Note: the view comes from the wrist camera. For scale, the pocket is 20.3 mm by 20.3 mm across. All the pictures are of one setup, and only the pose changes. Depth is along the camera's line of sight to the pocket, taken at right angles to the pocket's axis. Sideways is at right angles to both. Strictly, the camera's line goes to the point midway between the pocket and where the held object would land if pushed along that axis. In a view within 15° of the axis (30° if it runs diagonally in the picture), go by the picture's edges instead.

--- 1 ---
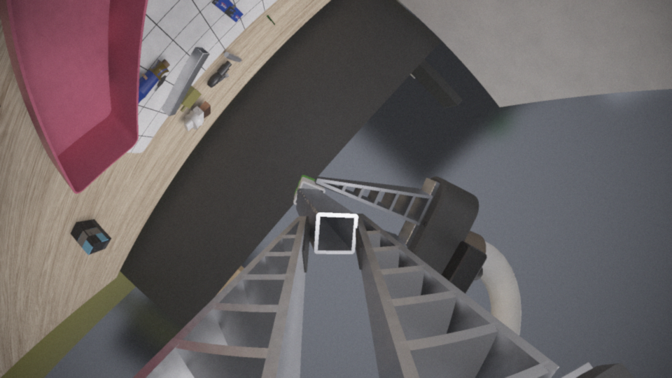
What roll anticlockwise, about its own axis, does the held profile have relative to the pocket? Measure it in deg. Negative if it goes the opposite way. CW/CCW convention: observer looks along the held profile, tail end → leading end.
18

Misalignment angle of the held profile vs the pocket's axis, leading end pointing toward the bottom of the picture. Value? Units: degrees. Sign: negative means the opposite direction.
7

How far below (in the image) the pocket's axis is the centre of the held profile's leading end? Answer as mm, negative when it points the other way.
0.3

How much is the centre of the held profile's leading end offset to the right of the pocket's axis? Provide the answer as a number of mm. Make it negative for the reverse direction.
-1.8

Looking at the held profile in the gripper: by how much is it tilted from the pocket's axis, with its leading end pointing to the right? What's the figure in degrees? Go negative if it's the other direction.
-5
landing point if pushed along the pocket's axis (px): (307, 197)

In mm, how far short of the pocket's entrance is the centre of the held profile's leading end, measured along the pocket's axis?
Hard to tell from nearly end-on: about 0 to 12 mm. A look from the side would help.

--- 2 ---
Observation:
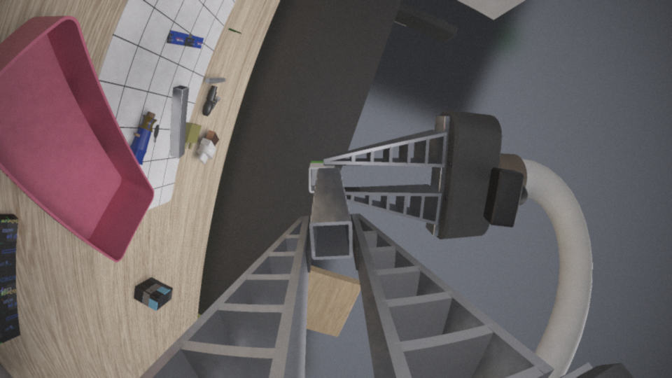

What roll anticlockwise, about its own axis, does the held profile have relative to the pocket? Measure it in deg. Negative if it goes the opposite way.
3

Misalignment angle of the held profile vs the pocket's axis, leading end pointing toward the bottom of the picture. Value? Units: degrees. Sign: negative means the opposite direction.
-1

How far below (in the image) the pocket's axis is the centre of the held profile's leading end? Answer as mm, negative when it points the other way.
-1.8

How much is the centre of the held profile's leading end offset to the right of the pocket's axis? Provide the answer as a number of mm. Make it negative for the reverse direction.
6.2

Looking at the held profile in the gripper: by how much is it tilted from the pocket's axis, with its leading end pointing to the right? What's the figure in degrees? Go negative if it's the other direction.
0
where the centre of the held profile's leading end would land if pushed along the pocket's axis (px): (329, 178)

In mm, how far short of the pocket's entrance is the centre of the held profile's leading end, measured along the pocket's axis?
Hard to tell from nearly end-on: about 0 to 6 mm. A look from the side would help.

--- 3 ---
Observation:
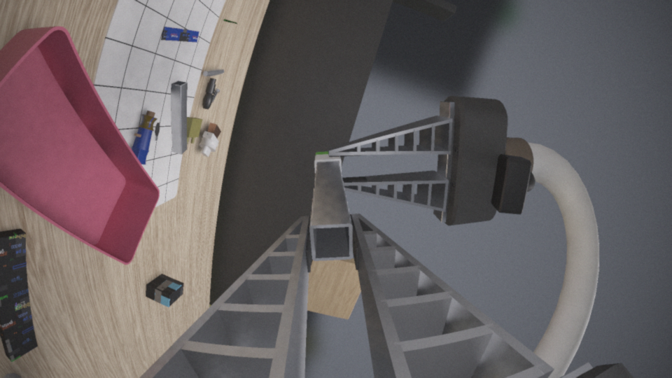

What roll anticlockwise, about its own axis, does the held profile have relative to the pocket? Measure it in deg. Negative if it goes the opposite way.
0

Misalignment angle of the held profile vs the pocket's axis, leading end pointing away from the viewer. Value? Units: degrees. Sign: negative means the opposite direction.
0

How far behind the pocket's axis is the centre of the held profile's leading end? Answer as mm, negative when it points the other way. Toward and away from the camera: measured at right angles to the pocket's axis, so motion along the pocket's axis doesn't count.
0.0

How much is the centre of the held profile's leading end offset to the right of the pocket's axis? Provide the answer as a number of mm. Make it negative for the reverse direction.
0.0

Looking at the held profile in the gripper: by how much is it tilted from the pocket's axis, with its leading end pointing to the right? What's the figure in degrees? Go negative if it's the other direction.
0
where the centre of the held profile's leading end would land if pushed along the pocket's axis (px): (328, 172)

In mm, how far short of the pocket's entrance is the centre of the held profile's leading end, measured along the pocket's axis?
Hard to tell at this size: about 0 to 5 mm. A closer look would settle it.

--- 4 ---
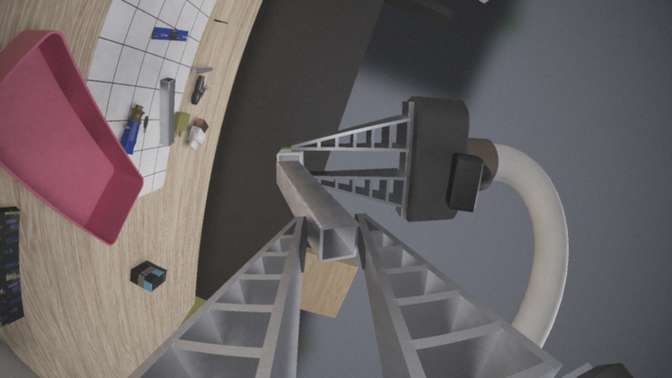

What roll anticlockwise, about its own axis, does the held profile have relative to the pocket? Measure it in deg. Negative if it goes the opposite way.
-3

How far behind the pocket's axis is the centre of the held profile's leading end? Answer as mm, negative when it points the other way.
-1.5

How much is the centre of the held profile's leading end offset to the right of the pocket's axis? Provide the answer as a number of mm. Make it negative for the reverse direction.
1.2

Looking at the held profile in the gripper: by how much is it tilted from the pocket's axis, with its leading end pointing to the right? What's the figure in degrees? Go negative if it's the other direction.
-17
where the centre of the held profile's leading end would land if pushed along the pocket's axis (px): (291, 164)

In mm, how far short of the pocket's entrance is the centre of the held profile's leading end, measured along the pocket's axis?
Hard to tell at this size: about 2 to 30 mm. A closer look would settle it.

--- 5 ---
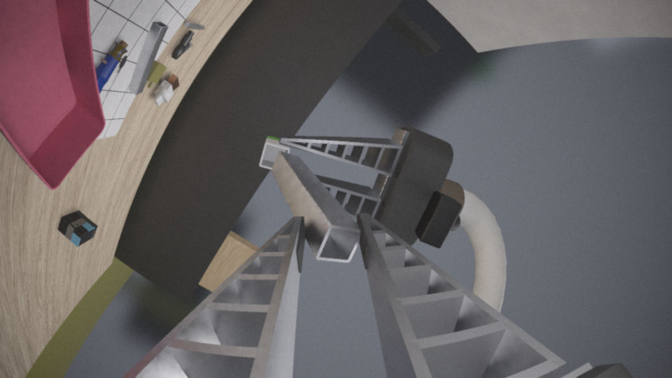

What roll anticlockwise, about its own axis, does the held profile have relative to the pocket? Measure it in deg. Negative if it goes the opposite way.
-3

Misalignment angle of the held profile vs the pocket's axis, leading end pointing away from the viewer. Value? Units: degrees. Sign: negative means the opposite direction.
-2

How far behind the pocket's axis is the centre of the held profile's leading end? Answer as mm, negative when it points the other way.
1.1

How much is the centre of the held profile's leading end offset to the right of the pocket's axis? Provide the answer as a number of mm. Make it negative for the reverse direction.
10.0

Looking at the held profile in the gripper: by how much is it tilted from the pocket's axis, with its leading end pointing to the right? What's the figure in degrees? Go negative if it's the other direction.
-11
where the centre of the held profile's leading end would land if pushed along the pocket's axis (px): (285, 158)

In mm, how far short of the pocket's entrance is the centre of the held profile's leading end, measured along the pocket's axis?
Hard to tell at this size: about 0 to 21 mm. A closer look would settle it.

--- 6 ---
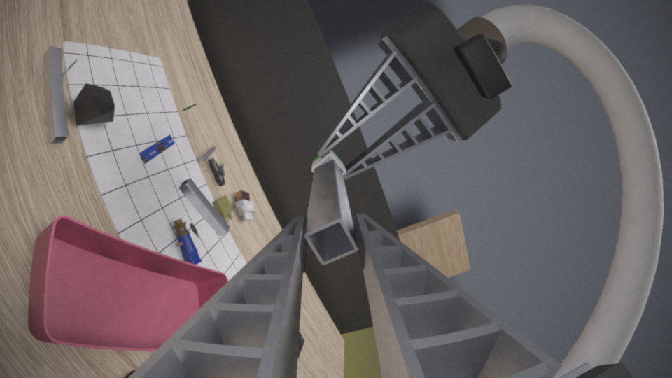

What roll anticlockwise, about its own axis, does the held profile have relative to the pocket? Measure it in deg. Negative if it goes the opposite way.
-14

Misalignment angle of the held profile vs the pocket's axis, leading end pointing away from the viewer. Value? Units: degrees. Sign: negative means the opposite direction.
0

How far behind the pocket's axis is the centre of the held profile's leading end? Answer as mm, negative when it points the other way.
0.0

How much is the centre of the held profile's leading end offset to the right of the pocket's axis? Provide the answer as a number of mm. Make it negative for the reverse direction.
0.1

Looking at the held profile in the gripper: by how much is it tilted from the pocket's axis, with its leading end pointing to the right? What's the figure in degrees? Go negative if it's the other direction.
0
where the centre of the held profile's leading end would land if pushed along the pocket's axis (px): (328, 170)

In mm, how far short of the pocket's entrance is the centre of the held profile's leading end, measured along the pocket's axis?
Hard to tell at this size: about 0 to 13 mm. A closer look would settle it.

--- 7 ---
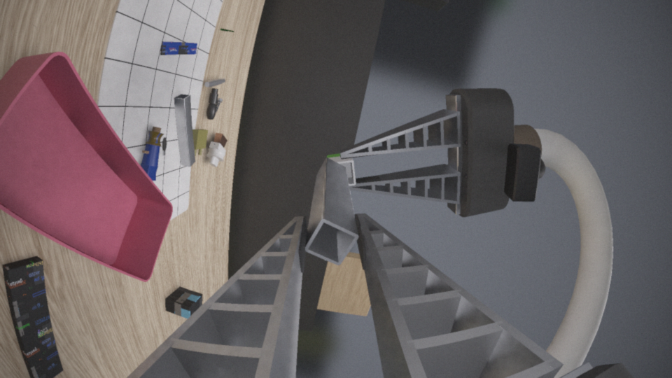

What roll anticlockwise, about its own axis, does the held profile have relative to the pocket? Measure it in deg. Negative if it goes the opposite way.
-35

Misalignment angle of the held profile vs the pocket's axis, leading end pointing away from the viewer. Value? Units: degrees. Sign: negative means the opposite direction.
0

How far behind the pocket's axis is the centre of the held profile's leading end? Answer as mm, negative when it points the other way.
-4.4

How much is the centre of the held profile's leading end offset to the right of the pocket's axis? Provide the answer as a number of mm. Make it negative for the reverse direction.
-9.1

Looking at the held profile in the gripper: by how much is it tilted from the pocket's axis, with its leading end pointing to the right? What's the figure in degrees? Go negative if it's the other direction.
1
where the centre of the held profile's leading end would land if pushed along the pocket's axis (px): (331, 171)

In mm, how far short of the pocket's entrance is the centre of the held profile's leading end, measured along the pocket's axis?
Hard to tell at this size: about 0 to 6 mm. A closer look would settle it.
